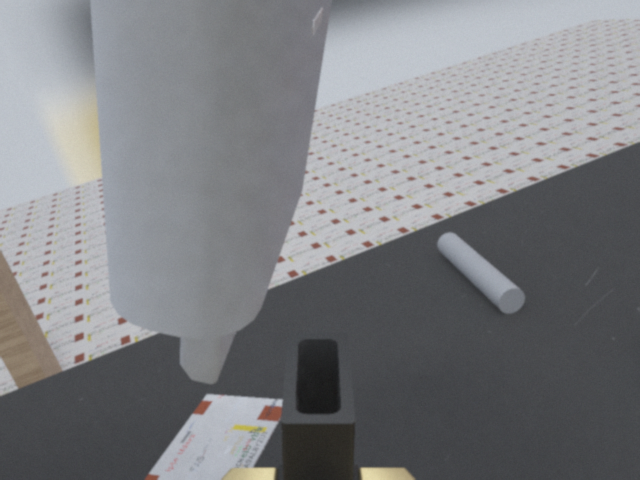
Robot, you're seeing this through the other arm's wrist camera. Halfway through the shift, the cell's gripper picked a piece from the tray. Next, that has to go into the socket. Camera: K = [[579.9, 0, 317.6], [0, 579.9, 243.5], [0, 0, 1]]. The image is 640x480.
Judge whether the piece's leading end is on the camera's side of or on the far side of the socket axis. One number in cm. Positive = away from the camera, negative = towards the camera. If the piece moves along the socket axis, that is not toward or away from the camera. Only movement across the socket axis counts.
+0.51
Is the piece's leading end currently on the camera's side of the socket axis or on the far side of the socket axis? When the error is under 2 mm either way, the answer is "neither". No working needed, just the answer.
far side
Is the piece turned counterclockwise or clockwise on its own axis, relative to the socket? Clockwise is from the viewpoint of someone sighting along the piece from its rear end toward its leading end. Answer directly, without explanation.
clockwise
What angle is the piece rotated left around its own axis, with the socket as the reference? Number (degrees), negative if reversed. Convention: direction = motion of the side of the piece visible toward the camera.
+7.5
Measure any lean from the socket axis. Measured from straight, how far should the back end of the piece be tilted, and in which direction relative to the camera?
9.9°, away from the camera
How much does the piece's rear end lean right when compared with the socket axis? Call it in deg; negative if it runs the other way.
+7.6
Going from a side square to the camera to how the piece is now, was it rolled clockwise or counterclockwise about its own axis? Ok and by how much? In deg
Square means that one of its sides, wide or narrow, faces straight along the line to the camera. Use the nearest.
13.7° clockwise
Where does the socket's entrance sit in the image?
(318,373)
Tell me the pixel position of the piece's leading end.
(213,352)
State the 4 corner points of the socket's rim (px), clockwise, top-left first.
(298,338), (337,338), (341,414), (294,414)
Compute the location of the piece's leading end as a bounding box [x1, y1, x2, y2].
[187, 324, 236, 385]
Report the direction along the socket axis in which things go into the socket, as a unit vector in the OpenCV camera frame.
[0.00, 0.90, 0.43]
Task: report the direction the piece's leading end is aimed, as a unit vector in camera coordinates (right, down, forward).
[-0.15, 0.82, 0.56]
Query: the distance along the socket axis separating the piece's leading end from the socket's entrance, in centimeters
0.12
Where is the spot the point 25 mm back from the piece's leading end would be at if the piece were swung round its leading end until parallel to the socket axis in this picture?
(199,199)
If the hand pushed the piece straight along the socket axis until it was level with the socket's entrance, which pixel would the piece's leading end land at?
(214,359)
